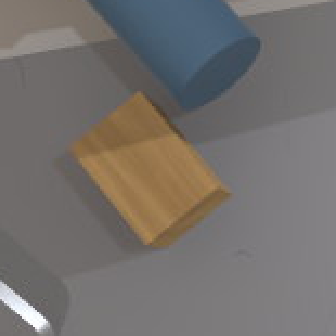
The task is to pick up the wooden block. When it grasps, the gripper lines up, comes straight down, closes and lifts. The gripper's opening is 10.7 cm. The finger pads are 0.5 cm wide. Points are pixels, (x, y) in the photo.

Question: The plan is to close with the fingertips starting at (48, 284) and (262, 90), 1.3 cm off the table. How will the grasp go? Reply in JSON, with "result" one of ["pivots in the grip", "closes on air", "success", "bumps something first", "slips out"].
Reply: {"result": "success"}
